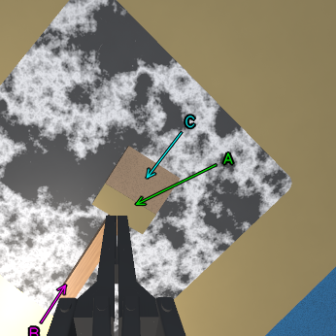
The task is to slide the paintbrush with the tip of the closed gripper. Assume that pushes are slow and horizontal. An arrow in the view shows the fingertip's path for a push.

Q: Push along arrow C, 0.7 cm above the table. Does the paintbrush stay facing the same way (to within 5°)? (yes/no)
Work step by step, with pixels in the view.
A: The push goes from [181, 132] to [147, 177].
In the view, it goes mostly down.
The center of mass is at [119, 214].
The push's line passes through the center of mass.
Pushing down, through the center of mass, slides it with almost no turn.
Answer: yes
